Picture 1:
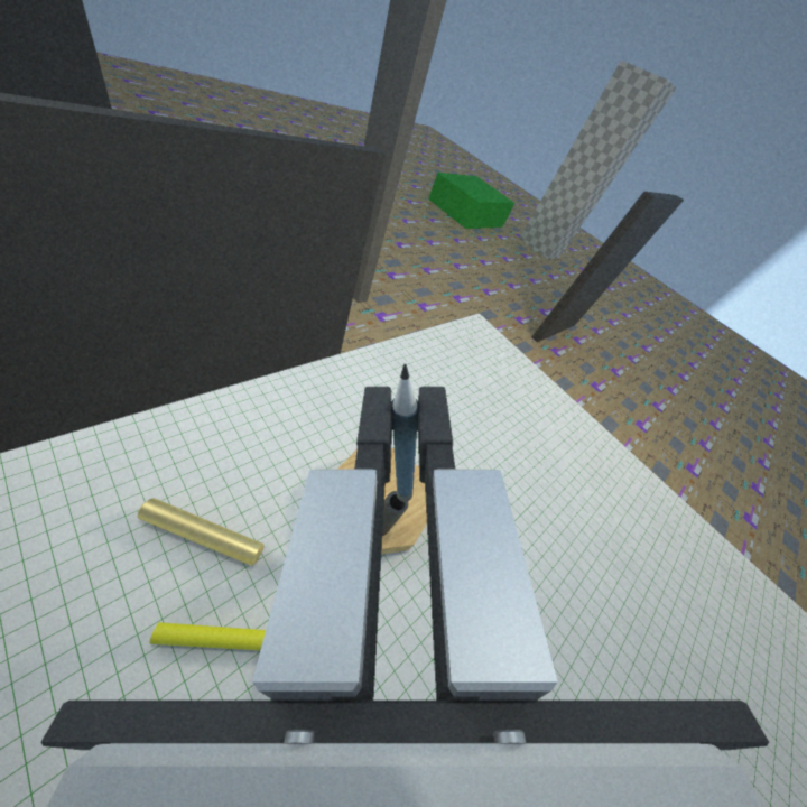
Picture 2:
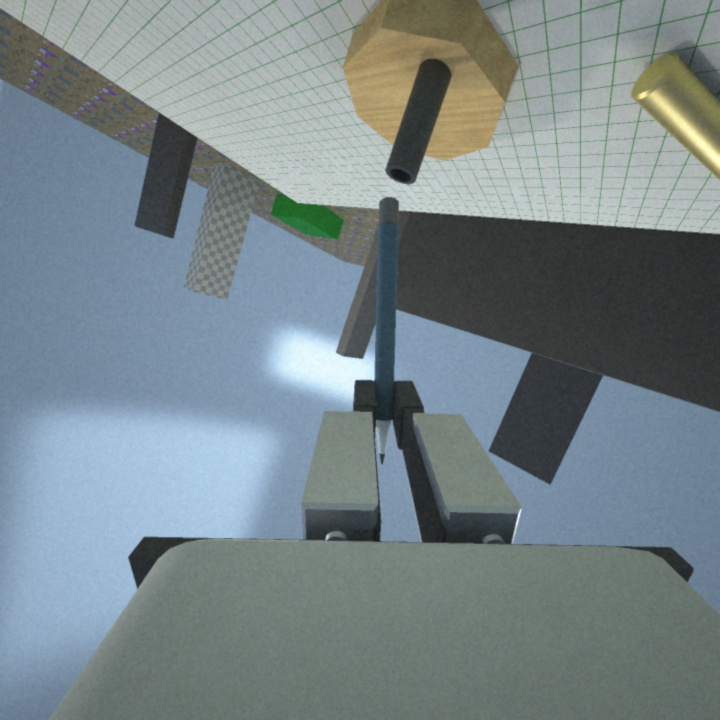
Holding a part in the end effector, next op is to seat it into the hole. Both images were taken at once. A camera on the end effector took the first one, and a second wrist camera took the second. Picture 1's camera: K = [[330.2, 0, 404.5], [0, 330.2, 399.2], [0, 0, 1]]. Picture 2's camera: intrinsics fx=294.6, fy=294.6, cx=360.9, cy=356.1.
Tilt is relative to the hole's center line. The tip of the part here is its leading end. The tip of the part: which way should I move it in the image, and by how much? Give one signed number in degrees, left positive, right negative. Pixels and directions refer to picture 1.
17°
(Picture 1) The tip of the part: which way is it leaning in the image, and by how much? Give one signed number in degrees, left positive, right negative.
-17°
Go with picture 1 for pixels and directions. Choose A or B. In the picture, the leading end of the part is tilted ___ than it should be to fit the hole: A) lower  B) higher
B
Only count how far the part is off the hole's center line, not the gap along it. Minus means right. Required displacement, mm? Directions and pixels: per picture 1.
1.3 mm
